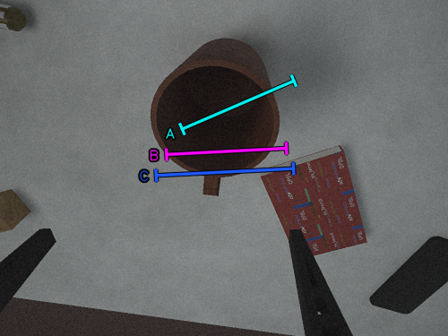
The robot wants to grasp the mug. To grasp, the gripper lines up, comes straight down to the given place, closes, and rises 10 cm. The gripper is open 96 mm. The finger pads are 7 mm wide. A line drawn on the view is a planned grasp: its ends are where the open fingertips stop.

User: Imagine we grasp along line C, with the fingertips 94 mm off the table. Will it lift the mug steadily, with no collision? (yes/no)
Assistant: no
